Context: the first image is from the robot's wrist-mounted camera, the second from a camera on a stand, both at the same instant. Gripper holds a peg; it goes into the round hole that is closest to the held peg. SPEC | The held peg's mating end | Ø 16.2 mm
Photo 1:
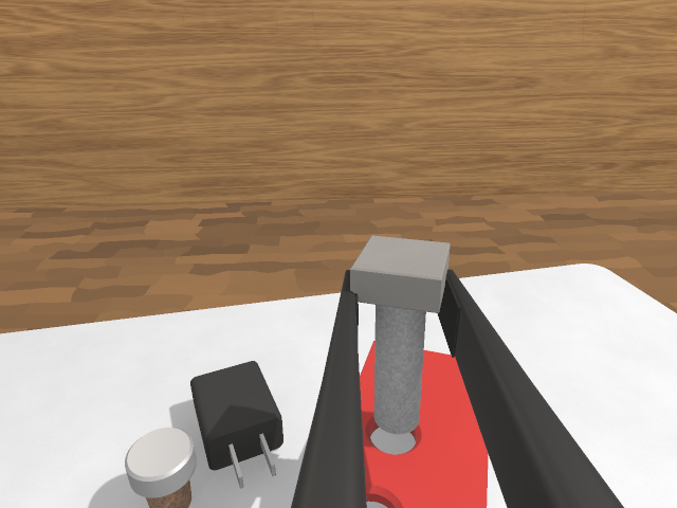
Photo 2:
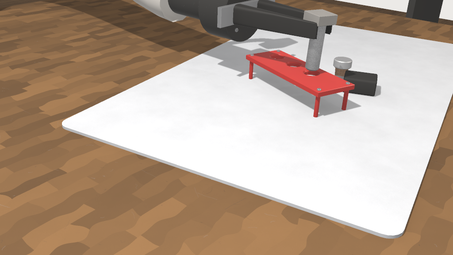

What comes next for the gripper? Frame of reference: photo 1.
Move the peg 0.9 mm left and 0.5 mm towards the camera. Then guide it straight in.
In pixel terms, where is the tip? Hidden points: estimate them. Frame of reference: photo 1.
[396, 421]
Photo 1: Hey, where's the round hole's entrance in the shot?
[393, 431]
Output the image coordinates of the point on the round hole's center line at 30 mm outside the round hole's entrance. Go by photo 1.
[397, 366]
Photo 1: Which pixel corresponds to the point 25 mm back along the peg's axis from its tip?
[398, 364]
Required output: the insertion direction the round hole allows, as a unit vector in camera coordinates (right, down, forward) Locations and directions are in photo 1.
[0.01, 0.90, 0.43]
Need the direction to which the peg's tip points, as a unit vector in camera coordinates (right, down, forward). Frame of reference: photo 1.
[0.02, 0.92, 0.40]
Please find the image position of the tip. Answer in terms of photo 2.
[311, 69]
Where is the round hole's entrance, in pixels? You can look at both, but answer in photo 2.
[311, 72]
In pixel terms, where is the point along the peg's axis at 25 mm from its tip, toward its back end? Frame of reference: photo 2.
[315, 48]
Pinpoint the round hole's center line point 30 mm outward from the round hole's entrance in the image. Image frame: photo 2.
[314, 48]
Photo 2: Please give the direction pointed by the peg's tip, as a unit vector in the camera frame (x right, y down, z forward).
[-0.07, 0.89, 0.46]
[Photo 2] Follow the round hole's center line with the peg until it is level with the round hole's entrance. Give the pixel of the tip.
[311, 73]
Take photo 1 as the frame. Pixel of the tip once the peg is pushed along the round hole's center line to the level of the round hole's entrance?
[395, 430]
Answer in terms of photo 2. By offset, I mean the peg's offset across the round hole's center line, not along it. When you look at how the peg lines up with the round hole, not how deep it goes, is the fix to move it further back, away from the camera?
Yes
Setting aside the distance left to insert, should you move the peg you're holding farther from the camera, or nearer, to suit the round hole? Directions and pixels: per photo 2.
Farther
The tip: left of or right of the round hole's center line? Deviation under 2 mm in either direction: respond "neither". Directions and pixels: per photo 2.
neither
